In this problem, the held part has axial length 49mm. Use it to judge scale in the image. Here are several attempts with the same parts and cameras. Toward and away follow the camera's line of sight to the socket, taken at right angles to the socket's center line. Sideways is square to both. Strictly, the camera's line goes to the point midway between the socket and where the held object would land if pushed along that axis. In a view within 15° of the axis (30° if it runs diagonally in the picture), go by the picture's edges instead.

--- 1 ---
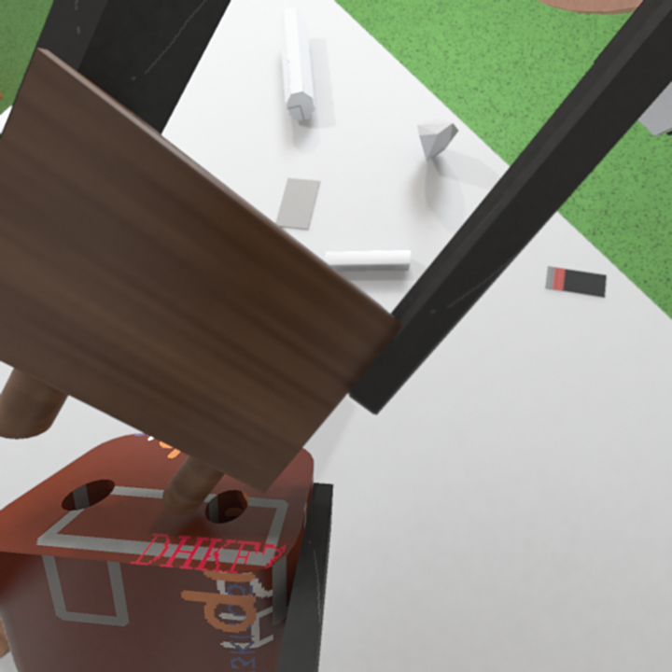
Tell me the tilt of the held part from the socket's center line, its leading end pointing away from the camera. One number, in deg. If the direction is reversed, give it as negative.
24.9
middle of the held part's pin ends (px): (106, 463)
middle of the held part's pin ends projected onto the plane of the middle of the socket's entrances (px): (115, 517)

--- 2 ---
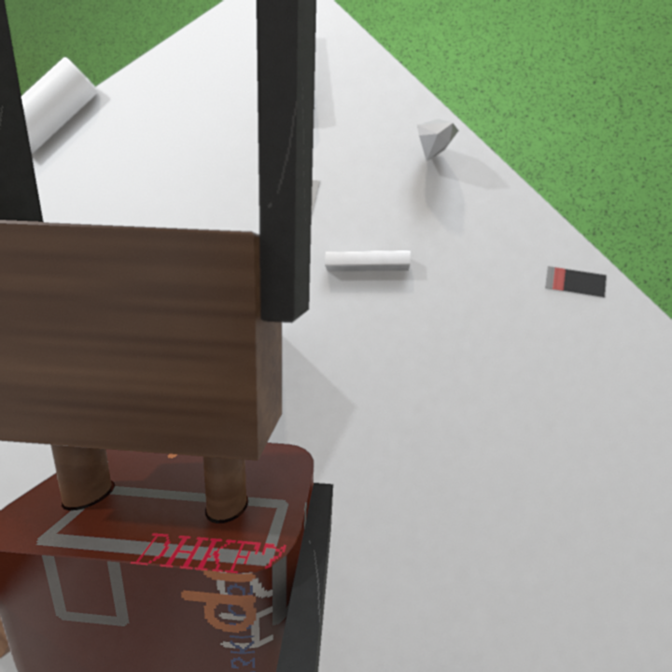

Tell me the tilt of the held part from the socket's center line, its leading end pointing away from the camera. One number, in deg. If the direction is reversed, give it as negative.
0.0
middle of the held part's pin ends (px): (157, 500)
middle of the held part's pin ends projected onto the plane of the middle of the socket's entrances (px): (157, 500)

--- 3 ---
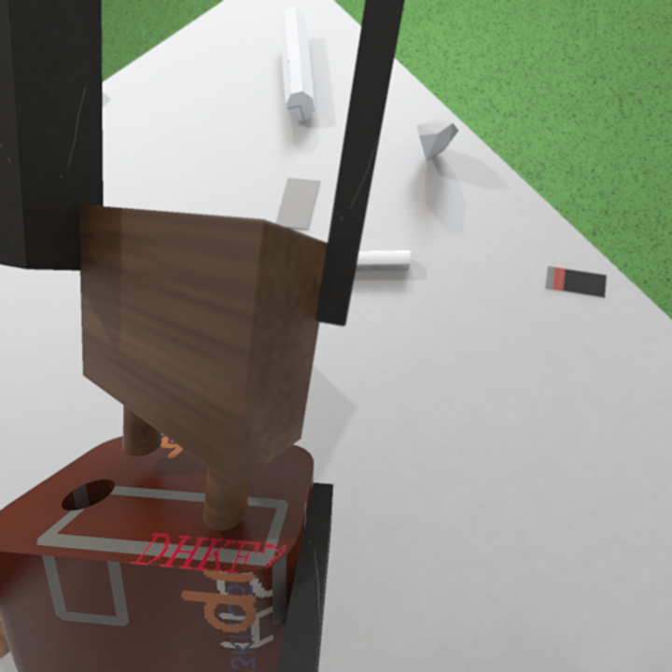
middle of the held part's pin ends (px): (179, 477)
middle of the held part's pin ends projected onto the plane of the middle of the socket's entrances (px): (180, 490)

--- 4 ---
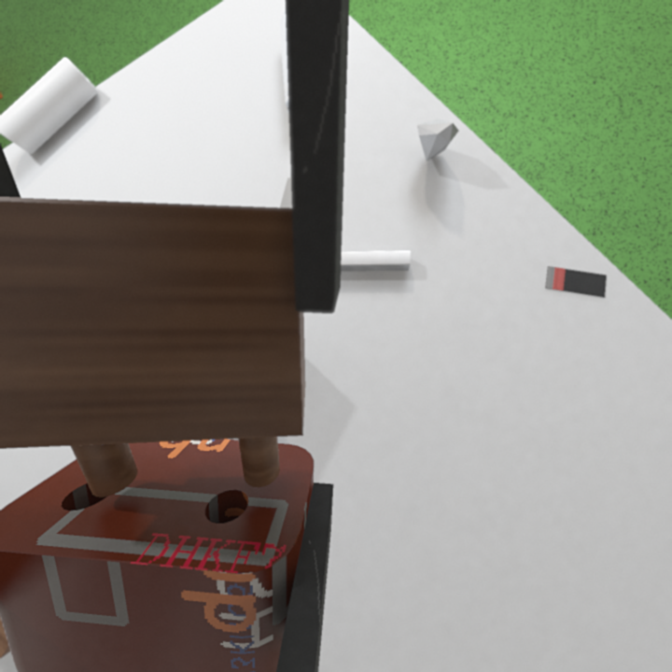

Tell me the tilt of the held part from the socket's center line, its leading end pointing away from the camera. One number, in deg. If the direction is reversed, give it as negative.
8.0
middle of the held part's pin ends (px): (191, 477)
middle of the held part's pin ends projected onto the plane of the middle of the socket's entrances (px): (192, 493)

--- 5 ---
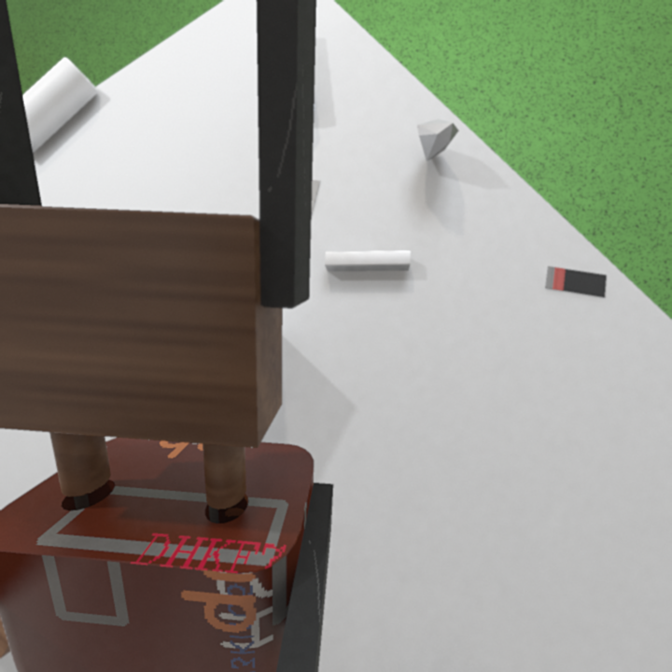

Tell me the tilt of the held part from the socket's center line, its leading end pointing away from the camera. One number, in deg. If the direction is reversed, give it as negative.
0.0
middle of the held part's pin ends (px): (156, 490)
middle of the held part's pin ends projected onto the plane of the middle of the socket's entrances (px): (157, 499)

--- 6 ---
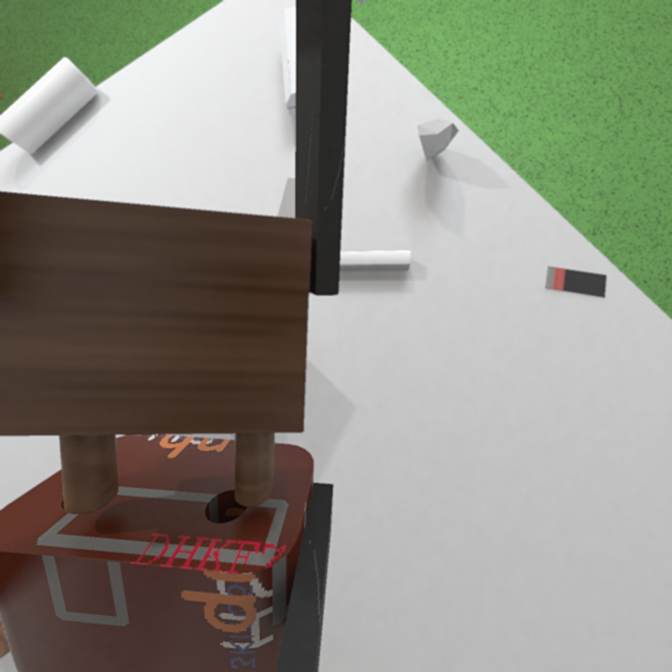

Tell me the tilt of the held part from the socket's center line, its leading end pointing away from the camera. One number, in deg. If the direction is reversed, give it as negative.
-4.4
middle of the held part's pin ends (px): (176, 498)
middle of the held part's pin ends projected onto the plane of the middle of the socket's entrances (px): (178, 512)

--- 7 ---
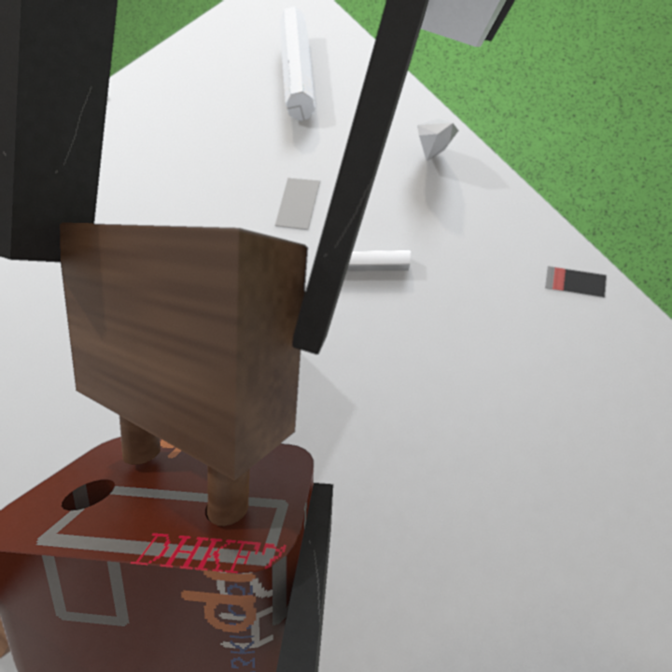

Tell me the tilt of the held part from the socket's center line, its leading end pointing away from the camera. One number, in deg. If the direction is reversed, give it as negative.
1.8
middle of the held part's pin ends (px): (181, 480)
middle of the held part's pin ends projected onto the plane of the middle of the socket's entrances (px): (181, 484)

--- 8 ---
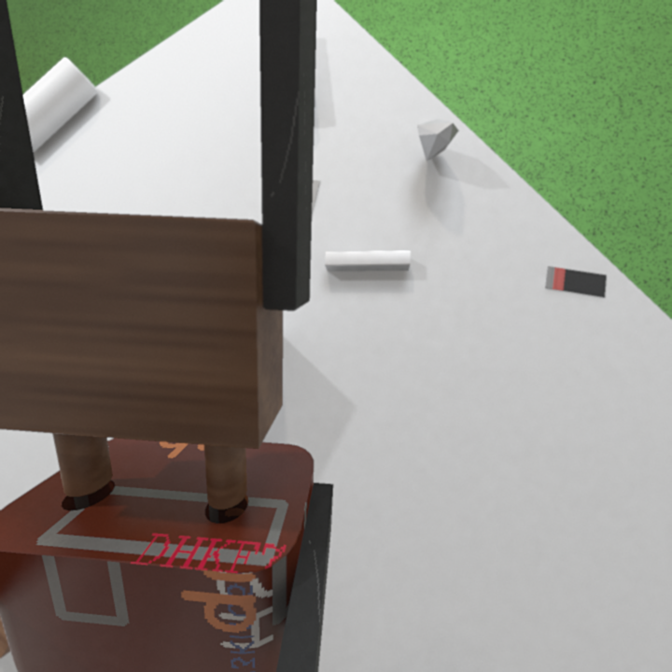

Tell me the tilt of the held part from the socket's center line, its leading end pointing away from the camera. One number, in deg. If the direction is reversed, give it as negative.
0.0
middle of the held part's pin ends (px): (158, 490)
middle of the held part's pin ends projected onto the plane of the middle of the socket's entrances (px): (159, 498)
